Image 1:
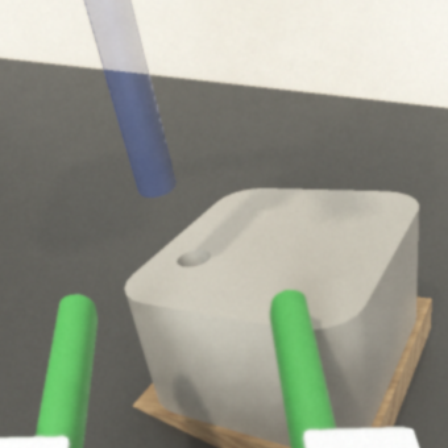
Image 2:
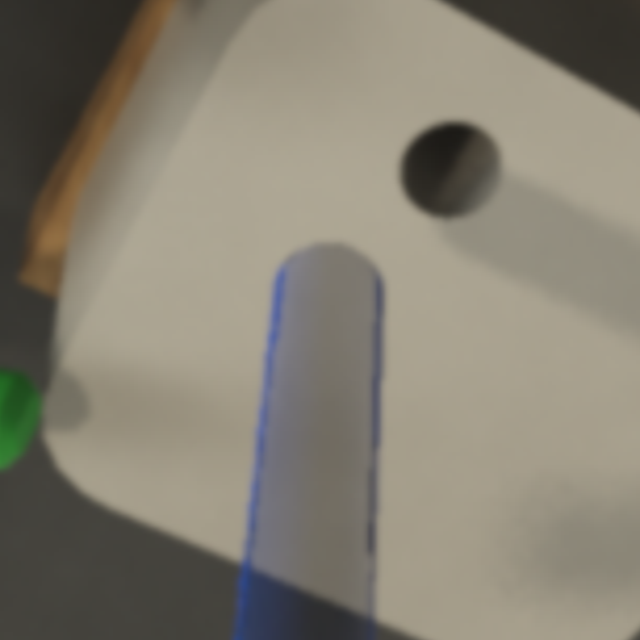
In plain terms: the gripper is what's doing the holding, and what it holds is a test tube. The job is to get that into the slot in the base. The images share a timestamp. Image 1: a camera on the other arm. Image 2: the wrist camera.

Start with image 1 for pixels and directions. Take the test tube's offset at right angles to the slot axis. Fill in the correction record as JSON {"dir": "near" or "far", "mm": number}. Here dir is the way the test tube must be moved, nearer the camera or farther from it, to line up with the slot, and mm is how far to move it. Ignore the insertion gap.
{"dir": "far", "mm": 11.5}
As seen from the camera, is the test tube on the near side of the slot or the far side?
near
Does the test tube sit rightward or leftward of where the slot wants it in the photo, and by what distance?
Leftward, 5.2 mm
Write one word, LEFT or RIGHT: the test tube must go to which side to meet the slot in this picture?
RIGHT
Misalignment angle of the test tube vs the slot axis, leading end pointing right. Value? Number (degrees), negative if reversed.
1
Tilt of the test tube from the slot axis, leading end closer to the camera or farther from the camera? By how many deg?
Farther, 3°
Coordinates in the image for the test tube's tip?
(158, 189)
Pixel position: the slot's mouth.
(193, 258)
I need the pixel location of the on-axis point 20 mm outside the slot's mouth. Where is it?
(179, 193)
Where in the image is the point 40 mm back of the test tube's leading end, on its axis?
(110, 11)
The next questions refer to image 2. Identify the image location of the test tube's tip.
(329, 287)
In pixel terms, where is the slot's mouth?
(451, 170)
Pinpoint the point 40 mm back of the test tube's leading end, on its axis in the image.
(308, 583)
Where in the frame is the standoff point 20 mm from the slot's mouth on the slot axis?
(464, 282)
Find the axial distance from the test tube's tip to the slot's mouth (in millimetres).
26.3 mm
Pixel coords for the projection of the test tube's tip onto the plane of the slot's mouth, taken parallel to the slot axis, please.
(325, 138)
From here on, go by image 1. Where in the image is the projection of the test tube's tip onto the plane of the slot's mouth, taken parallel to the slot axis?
(179, 281)
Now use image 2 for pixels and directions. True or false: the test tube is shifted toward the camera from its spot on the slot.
True
